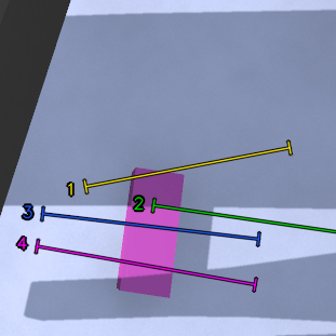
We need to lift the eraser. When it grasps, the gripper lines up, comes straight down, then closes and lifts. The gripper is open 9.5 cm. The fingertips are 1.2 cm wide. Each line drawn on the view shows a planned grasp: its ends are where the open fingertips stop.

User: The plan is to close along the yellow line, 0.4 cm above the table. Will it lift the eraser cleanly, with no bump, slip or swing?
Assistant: No
